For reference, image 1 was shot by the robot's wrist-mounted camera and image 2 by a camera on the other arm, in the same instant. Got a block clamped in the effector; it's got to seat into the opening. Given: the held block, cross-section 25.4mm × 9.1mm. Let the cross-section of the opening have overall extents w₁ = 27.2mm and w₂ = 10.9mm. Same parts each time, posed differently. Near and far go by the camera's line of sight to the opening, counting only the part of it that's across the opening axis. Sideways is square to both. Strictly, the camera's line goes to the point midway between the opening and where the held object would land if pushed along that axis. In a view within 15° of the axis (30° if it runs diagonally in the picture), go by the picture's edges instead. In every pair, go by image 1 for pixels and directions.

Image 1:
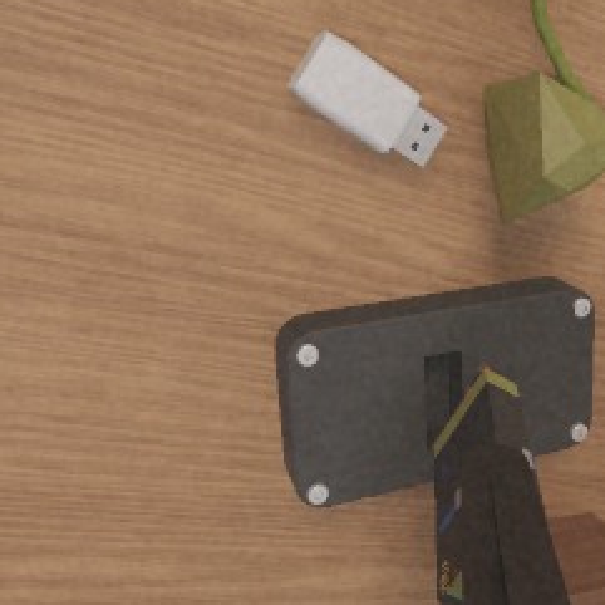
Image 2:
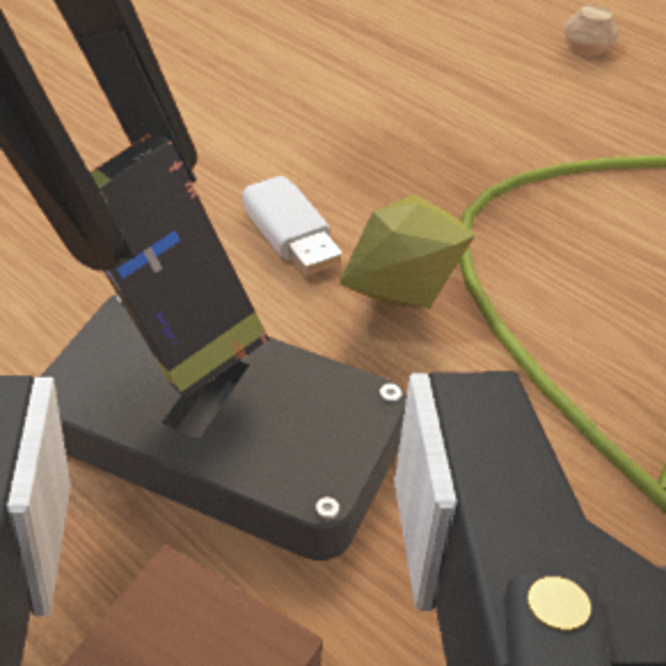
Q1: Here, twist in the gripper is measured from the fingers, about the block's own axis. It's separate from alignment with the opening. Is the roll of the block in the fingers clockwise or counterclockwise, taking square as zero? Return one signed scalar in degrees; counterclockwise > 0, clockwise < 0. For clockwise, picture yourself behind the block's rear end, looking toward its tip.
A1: -31

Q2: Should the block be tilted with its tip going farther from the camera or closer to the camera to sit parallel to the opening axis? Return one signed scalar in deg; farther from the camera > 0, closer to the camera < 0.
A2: -12

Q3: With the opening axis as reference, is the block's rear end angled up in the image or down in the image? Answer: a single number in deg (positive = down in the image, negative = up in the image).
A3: 19

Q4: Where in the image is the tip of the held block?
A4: [473, 409]

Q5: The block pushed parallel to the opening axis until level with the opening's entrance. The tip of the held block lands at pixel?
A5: [455, 391]

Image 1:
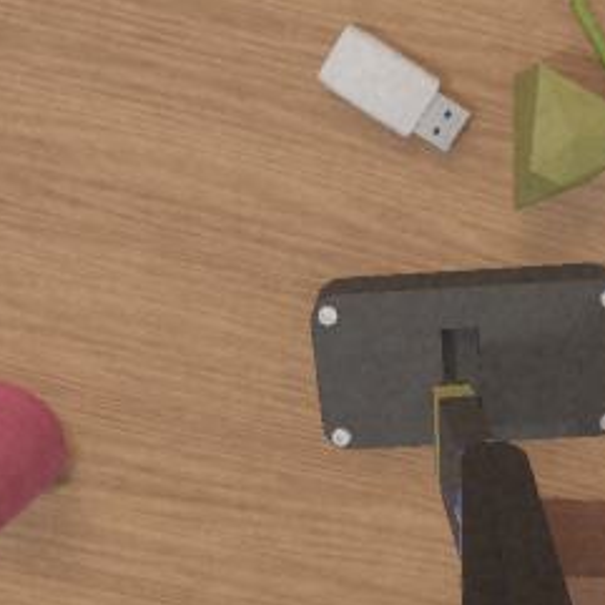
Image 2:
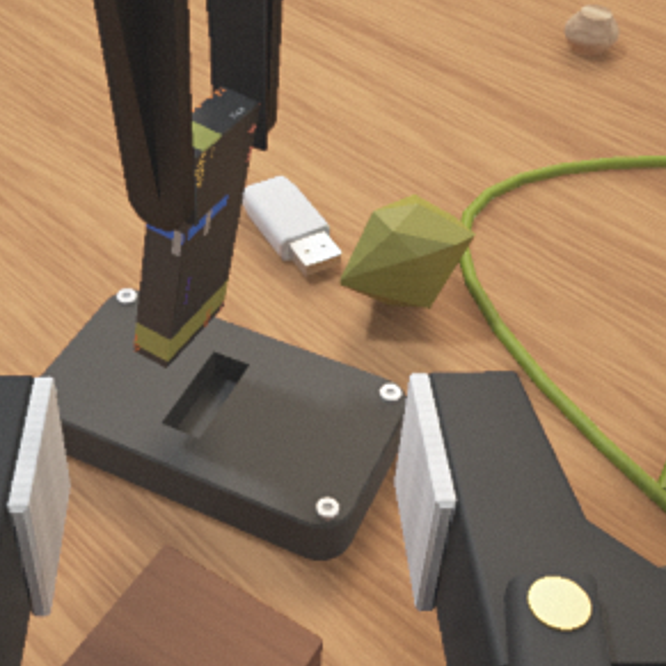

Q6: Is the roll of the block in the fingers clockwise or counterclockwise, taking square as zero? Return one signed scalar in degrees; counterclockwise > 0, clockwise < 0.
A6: 0

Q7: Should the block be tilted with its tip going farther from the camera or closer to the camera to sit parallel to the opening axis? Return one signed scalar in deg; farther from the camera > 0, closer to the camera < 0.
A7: -5

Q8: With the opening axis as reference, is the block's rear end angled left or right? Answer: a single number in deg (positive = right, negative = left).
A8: 8

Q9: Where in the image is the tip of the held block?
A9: [450, 427]

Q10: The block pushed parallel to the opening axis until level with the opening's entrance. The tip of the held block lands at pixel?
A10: [447, 382]

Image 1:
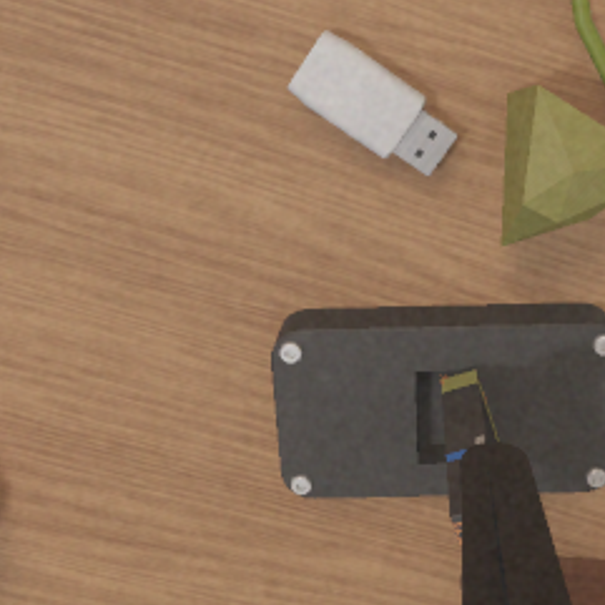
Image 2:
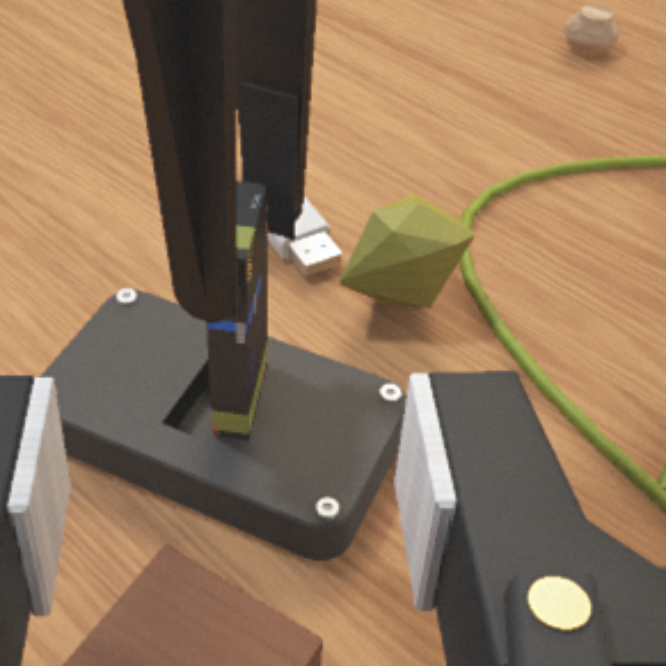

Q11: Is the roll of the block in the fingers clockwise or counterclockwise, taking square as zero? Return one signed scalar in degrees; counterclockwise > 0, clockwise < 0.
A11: 17

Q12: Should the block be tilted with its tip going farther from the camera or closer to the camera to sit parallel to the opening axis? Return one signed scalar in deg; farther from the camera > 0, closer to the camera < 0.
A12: -1

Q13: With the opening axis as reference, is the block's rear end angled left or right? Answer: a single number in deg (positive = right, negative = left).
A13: 0

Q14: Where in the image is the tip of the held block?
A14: [472, 412]

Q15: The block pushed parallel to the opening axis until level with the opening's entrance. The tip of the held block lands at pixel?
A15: [472, 411]
